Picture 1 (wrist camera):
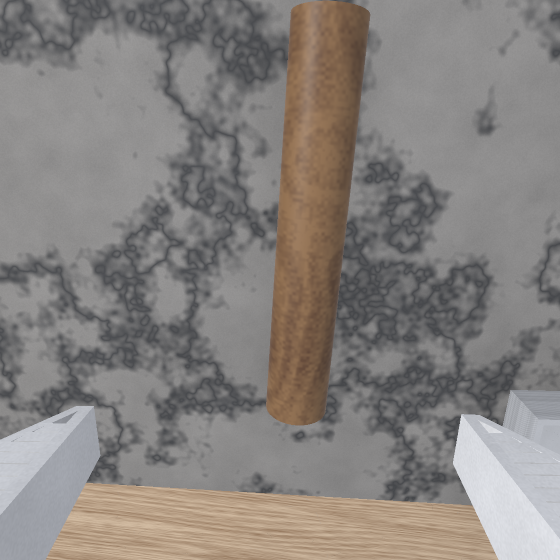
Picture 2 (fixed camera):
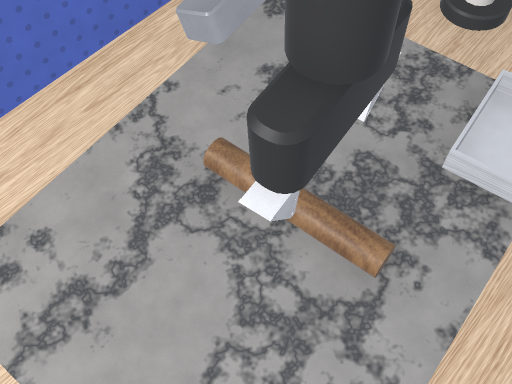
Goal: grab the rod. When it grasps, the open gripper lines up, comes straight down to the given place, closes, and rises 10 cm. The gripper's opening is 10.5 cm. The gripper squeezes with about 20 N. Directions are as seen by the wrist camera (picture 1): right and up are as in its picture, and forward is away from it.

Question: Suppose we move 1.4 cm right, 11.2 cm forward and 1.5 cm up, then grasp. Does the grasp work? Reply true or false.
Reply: false

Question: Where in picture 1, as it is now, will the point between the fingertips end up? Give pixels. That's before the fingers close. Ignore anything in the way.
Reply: [303, 334]

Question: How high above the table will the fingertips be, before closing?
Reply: 3.2 cm
